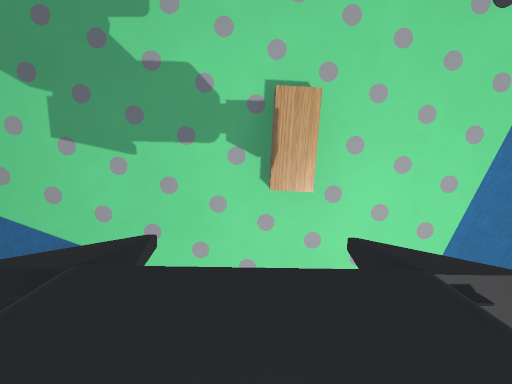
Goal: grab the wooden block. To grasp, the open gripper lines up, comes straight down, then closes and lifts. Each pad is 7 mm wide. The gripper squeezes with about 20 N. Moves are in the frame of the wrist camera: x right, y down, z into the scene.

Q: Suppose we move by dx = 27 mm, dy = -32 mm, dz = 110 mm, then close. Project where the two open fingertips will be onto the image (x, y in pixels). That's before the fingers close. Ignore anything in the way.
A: (229, 186) and (334, 187)

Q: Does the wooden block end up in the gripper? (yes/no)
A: yes

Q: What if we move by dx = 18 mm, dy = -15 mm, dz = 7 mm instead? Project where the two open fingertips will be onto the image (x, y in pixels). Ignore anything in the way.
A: (194, 212) and (375, 215)

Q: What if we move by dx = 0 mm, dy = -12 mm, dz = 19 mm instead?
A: (168, 215) and (336, 218)

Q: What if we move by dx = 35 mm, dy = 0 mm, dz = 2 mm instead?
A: (223, 239) and (410, 242)

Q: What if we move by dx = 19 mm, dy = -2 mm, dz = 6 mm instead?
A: (194, 235) and (376, 238)
